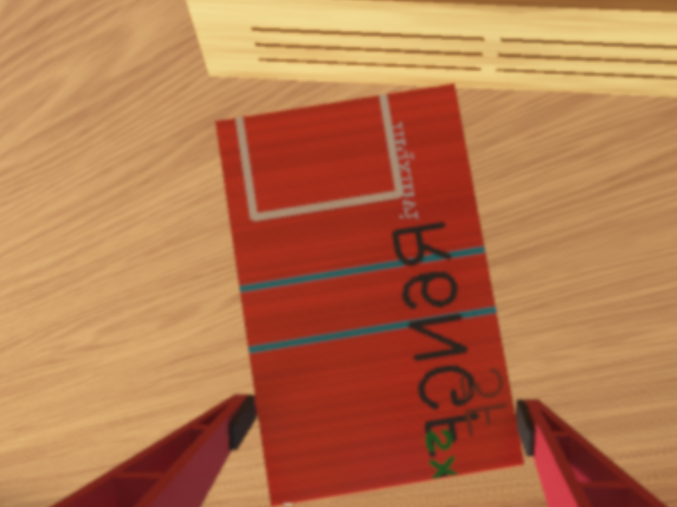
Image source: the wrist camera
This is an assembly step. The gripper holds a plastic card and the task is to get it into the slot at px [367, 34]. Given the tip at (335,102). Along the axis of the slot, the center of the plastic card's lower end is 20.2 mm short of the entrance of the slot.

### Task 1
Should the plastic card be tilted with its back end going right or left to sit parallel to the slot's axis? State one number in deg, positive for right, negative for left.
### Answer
-14
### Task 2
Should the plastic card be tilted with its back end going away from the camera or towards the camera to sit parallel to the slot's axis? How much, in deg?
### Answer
13° towards
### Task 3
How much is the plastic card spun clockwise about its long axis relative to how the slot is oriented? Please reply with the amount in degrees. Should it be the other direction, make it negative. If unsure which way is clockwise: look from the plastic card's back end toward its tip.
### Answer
-1
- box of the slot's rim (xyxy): [255, 27, 481, 41]
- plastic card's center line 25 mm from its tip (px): (352,209)
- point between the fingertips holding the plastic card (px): (385,408)
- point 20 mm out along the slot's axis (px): (361,102)
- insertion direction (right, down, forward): [0.06, -0.93, 0.37]
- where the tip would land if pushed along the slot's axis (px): (342,32)
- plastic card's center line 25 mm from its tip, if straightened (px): (325,196)
